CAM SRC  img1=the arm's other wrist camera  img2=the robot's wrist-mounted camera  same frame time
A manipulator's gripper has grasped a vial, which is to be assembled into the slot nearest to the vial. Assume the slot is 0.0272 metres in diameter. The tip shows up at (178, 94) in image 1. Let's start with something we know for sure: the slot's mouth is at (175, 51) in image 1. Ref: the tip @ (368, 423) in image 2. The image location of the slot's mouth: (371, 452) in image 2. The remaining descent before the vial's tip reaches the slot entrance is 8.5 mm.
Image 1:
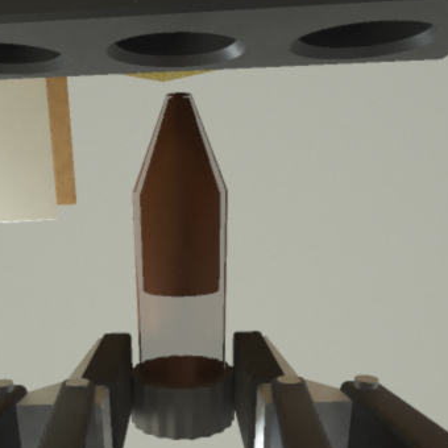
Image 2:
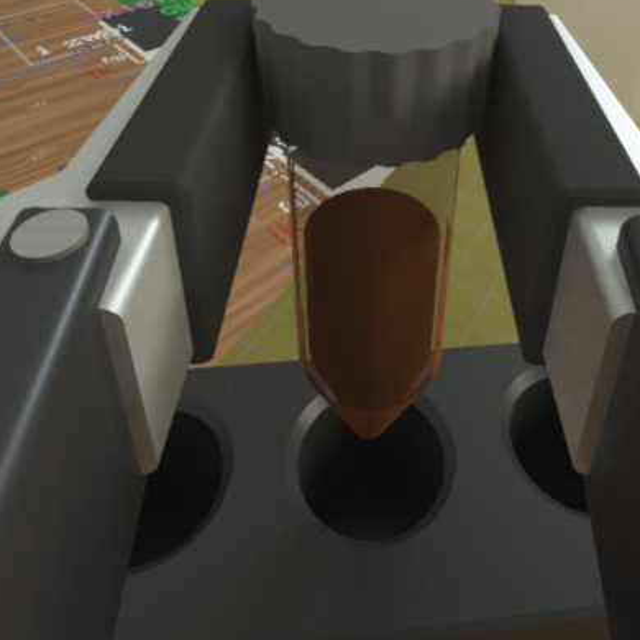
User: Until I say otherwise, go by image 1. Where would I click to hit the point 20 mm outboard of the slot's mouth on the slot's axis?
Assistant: (177, 149)

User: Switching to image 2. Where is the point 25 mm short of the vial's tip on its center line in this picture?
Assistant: (370, 325)

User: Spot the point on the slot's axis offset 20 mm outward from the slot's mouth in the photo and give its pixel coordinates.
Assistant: (373, 381)

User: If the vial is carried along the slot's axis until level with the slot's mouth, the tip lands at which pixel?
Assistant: (368, 451)

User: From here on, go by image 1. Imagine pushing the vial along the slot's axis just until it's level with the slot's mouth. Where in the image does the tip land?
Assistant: (178, 51)

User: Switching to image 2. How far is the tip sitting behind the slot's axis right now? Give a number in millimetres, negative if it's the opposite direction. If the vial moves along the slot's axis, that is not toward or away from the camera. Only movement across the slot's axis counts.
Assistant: 0

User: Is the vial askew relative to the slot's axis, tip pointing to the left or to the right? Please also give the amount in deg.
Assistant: 0°

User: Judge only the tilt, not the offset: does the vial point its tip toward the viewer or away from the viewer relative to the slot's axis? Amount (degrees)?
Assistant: 0°
